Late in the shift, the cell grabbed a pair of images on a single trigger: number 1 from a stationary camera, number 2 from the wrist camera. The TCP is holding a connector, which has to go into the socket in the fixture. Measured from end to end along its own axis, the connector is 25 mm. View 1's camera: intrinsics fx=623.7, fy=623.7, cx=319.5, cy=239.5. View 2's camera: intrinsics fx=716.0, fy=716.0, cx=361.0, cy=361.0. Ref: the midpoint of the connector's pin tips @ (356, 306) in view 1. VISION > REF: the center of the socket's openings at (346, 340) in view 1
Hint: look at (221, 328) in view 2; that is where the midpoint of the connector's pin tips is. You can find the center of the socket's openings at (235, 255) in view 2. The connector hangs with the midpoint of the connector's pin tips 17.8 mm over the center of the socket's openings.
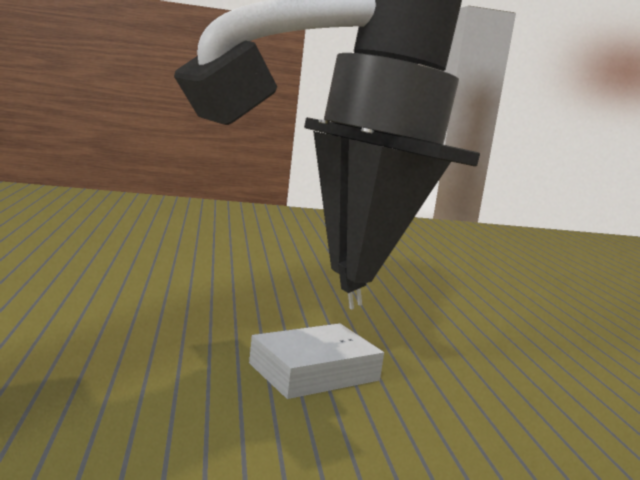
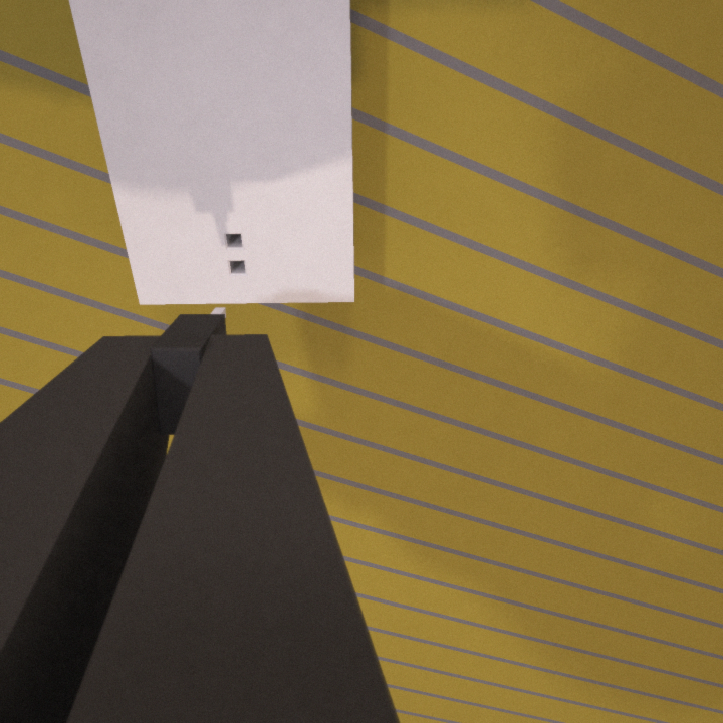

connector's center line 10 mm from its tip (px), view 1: (354, 289)
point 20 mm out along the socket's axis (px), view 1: (351, 302)
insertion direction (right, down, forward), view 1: [-0.12, 0.96, 0.24]
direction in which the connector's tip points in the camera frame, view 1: [0.12, 0.90, 0.41]
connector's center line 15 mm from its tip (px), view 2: (199, 363)
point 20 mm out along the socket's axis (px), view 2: (218, 321)
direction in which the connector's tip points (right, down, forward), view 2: [0.02, -0.34, 0.94]
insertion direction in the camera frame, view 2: [-0.01, -0.61, 0.79]
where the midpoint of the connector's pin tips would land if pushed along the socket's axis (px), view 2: (236, 269)
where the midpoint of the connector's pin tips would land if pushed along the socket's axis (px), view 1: (351, 339)

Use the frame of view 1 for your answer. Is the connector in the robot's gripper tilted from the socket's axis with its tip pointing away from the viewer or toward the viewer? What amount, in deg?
12° away

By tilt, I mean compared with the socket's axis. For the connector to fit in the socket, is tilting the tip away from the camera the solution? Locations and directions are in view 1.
No

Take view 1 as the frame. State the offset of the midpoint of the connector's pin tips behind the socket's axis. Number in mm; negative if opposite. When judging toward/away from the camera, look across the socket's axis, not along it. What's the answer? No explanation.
+2

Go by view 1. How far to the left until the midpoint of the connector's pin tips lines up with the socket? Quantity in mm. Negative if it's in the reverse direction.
+2

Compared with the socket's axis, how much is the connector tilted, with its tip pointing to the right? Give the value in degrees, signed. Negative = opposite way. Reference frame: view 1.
+13
